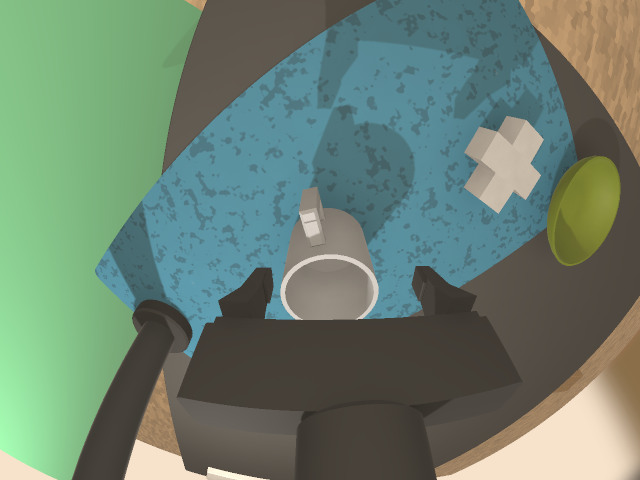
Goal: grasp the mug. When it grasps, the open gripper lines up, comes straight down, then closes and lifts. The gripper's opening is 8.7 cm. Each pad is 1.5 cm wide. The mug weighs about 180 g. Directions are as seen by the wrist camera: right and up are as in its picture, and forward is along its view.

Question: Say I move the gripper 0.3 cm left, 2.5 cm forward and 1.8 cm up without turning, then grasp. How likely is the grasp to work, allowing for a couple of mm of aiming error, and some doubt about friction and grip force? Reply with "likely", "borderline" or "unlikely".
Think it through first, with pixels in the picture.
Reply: Open fingertips: [274, 245] and [398, 245]
Their height above the table: 6.8 cm
Way in: clear.
The fingers overlap it by 1.1 cm from their tips.
They only catch its edge, so the first finger pushes it aside.
Answer: unlikely

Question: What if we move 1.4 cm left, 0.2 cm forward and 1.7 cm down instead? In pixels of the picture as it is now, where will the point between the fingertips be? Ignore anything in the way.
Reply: [320, 303]

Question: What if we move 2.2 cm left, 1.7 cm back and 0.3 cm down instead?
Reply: [307, 286]

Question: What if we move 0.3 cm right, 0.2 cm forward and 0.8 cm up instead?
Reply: [348, 262]

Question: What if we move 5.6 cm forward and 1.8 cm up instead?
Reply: [338, 245]
